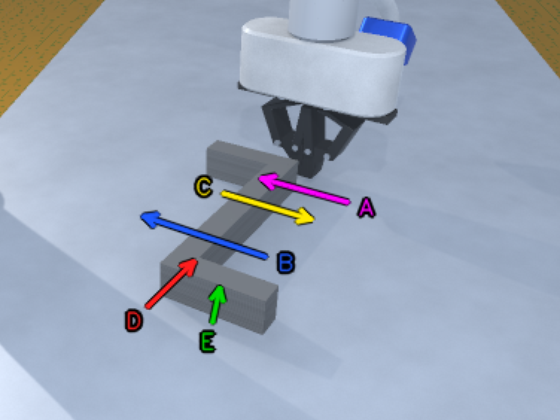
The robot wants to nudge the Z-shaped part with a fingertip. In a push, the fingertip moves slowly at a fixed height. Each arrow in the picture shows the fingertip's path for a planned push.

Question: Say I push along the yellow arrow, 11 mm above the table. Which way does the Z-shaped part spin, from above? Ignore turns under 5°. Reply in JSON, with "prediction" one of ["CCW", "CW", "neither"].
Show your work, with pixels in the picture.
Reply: The push goes from (223, 193) to (310, 219).
In the picture, it goes mostly right.
The center of mass is at (236, 221).
The push's line passes above the center of mass.
Pushing right, above the center of mass, turns it clockwise.
Answer: {"prediction": "CW"}
